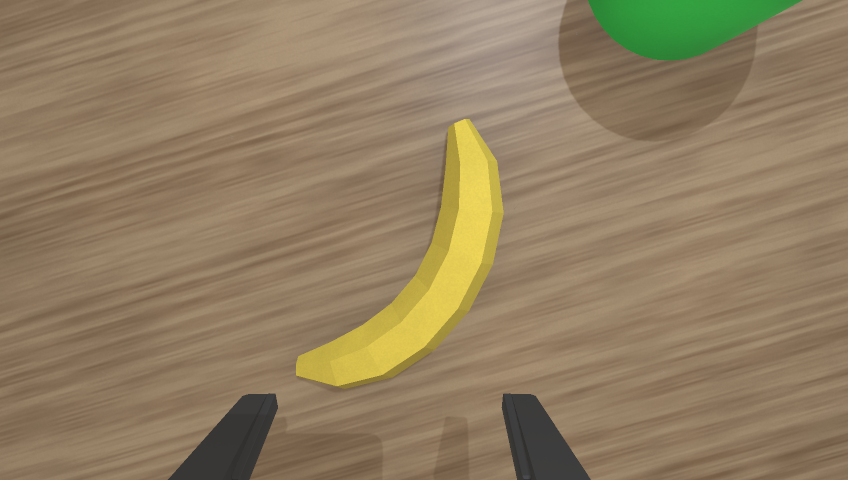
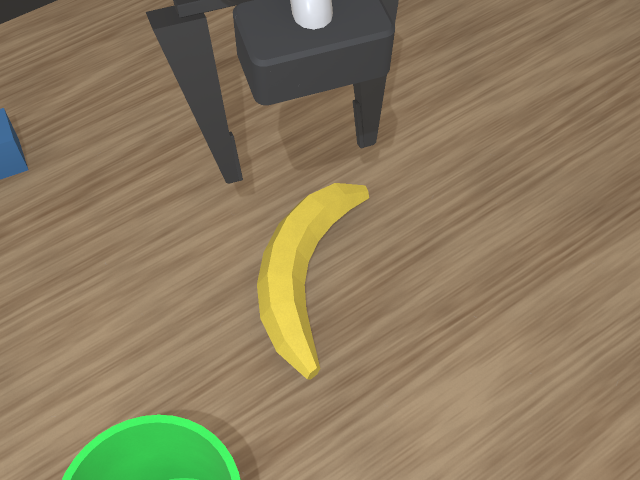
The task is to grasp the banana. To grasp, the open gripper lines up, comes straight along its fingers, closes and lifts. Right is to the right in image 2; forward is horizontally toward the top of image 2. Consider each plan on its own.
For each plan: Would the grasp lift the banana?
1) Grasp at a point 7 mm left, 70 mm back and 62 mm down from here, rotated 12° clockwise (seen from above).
Yes.
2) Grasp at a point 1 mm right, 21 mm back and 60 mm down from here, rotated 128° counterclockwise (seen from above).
Yes.
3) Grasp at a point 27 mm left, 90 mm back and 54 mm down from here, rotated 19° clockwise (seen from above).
No.
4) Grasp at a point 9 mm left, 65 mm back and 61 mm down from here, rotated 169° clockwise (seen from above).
Yes.
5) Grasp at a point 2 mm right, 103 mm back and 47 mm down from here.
No.
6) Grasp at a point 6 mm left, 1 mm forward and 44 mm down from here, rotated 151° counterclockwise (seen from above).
No.
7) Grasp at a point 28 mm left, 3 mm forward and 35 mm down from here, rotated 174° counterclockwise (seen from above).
No.
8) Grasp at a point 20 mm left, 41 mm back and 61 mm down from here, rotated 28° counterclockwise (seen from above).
No.
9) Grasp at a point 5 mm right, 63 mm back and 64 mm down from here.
Yes.
